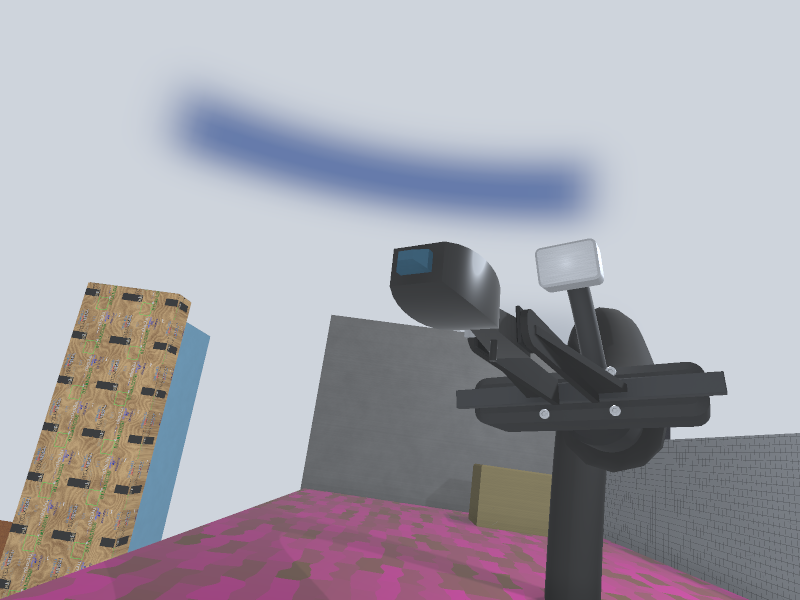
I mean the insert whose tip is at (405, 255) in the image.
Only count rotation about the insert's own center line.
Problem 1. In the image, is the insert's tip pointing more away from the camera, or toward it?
Toward
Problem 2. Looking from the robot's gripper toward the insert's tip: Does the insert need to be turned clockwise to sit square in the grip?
Yes
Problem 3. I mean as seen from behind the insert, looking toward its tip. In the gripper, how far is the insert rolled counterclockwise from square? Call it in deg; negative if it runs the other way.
5
